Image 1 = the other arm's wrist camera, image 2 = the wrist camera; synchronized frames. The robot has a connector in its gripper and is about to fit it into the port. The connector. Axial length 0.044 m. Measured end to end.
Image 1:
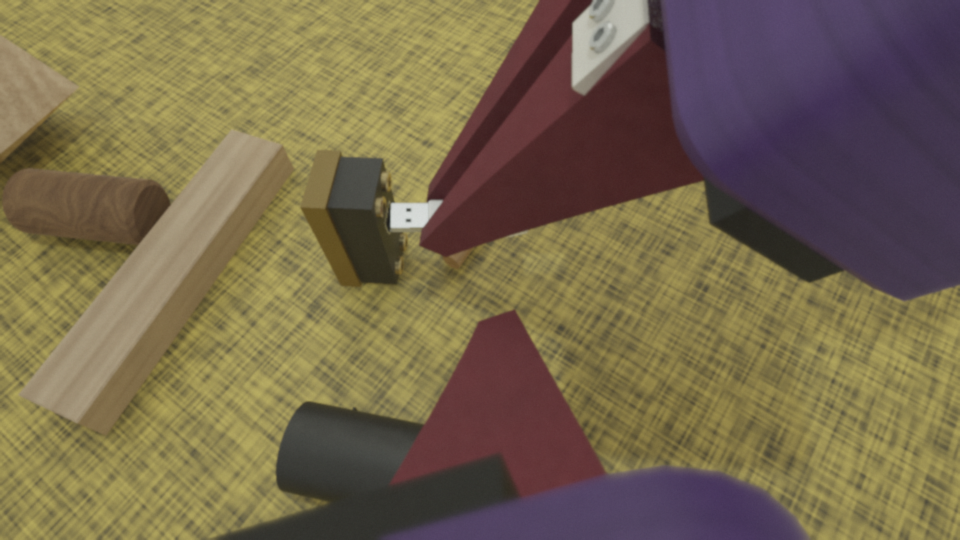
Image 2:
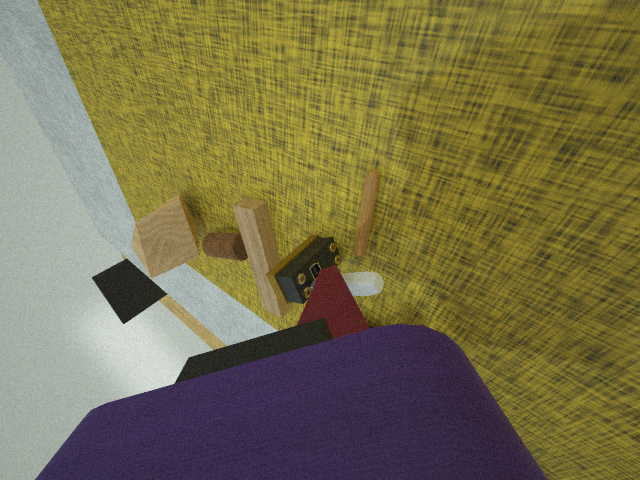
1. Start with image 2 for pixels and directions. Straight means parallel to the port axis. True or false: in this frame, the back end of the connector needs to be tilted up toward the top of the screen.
False
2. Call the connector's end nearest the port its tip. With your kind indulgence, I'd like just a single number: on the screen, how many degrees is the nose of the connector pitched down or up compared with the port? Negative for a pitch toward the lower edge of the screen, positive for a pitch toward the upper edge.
-8°
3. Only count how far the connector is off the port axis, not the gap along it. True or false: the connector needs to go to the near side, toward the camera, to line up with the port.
False
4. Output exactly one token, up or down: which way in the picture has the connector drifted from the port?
down
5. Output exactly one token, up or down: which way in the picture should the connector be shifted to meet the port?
up
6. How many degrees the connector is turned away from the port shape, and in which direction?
14° counterclockwise
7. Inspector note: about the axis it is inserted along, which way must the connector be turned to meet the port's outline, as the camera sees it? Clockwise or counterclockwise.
clockwise
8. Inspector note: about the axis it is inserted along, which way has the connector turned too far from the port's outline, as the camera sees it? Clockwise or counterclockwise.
counterclockwise
